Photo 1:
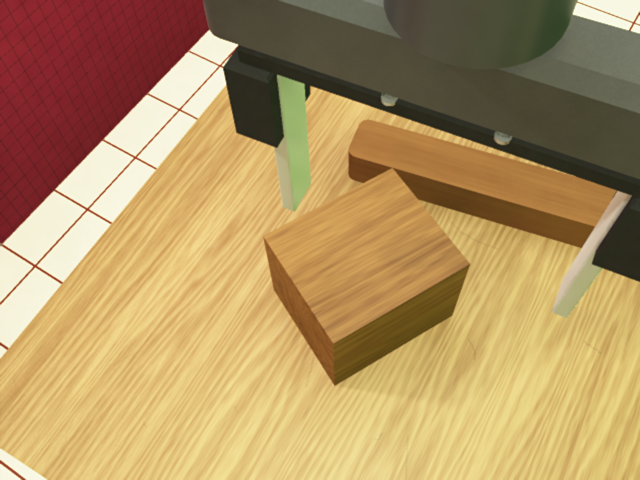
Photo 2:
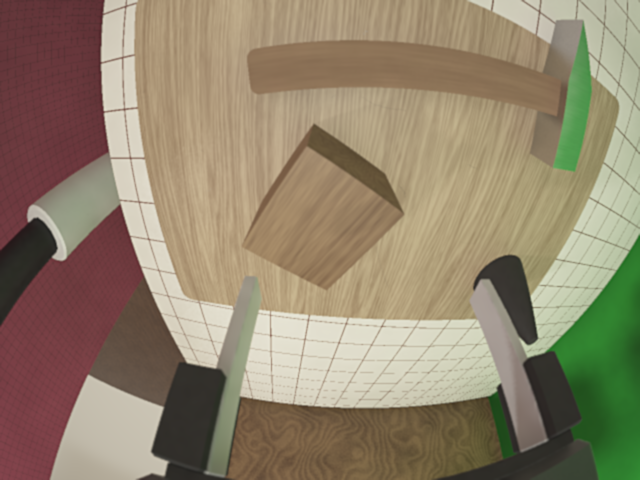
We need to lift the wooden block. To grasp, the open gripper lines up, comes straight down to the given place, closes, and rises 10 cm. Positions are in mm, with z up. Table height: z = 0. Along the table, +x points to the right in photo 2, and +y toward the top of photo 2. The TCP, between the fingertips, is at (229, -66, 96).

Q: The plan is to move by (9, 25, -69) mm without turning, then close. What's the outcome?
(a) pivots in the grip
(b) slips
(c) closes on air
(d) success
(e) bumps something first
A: e

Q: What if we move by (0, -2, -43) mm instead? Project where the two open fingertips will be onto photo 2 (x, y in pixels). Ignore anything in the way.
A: (275, 238) and (447, 243)

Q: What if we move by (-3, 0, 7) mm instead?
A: (250, 298) and (474, 300)
